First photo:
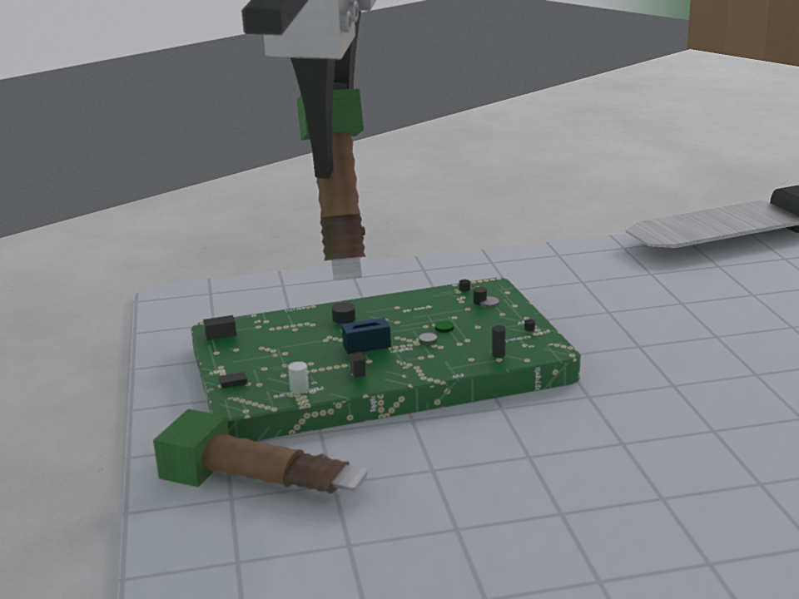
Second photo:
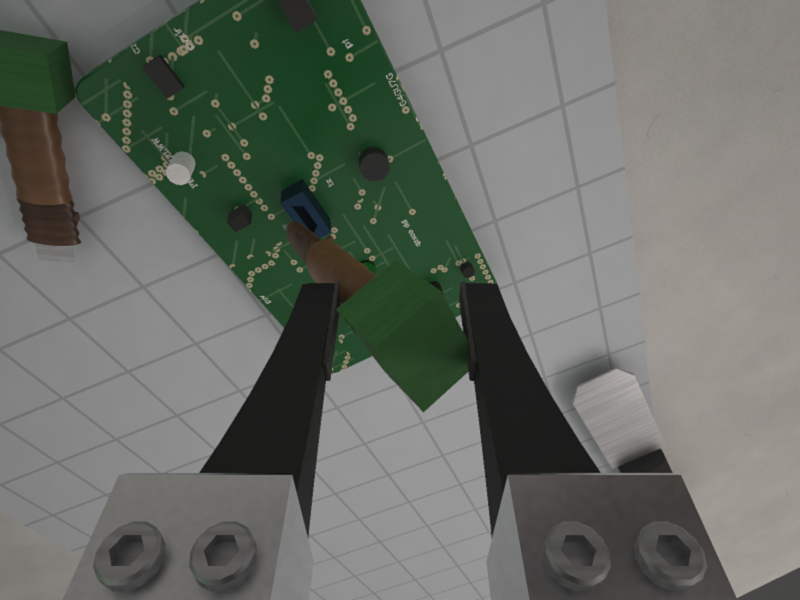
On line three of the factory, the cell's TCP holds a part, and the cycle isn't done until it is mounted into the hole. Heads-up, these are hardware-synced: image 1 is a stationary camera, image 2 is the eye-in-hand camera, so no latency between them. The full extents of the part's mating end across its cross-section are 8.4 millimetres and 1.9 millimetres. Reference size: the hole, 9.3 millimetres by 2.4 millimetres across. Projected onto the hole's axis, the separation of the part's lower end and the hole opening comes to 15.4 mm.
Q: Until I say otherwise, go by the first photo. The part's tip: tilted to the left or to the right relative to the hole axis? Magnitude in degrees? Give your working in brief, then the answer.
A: Tip at (347, 279)
30 mm back along its center line: (336, 175)
If it were straight, that would be at (341, 179)
The difference has a component of 5.2 px to the left
At about 3.55 px/mm, that's 5.2 / 3.55 = 1.5 mm
Its back end leans asin(1.5 / 30) = 3° that way, so its tip points to the right
So: right, 3°
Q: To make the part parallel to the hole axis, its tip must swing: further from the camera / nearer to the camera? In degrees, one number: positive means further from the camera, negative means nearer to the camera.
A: +24
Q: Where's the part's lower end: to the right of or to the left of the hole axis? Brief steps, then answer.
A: Tip at (347, 279), hole at (365, 325)
Gap along the axis ≈ 15.4 mm
Pushed straight in, it lands at (350, 327)
Its miss has a component of 15.9 px to the left
Scale that way ≈ 3.4 px/mm
Offset = 15.9 / 3.4 = 4.7 mm
So: left
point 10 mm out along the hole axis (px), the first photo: (364, 294)
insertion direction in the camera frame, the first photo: [0.03, 0.91, 0.42]
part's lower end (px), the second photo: (295, 235)
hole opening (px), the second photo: (306, 218)
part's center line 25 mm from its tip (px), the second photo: (344, 279)
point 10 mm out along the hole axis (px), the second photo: (306, 239)
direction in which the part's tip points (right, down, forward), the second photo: [-0.51, -0.41, 0.76]
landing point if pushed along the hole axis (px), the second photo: (296, 203)
